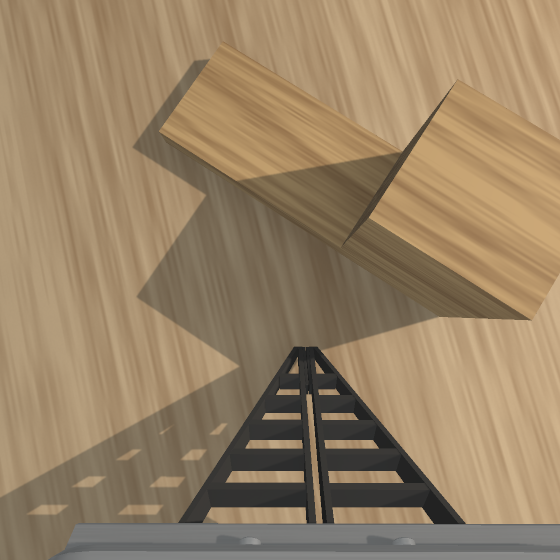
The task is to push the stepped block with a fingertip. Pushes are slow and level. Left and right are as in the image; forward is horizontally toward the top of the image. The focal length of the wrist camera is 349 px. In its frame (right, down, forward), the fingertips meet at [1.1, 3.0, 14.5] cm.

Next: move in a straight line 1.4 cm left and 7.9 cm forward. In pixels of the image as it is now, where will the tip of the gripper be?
[273, 167]

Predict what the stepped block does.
It slides, and turns clockwise by about 10° (seen from above).

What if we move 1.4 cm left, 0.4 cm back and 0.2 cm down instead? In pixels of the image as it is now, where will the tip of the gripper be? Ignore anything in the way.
[270, 359]

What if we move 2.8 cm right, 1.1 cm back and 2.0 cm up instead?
[387, 388]
